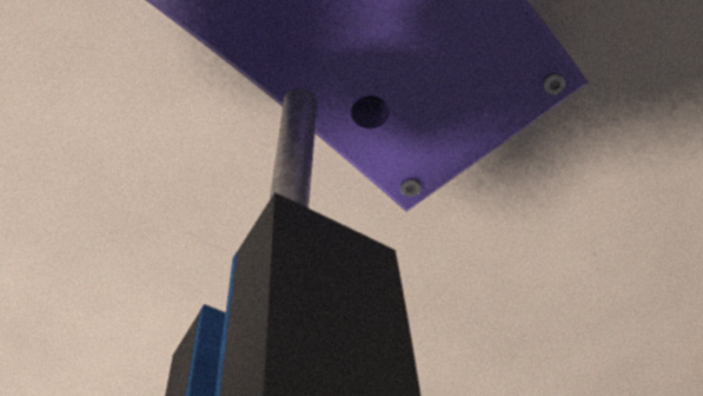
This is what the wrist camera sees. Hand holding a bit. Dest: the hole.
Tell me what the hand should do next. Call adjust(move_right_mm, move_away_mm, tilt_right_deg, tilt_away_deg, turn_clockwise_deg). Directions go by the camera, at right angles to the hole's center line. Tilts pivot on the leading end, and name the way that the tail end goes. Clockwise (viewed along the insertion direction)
adjust(11.8, 7.5, 3, -7, 0)
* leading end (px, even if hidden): (300, 99)
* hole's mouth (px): (370, 112)
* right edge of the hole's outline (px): (389, 112)
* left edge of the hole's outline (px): (350, 113)
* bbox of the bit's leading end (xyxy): [287, 89, 314, 110]
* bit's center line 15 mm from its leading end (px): (294, 159)
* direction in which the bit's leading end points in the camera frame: [0.10, -0.81, 0.58]
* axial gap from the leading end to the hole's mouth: 8 mm
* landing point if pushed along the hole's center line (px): (301, 78)
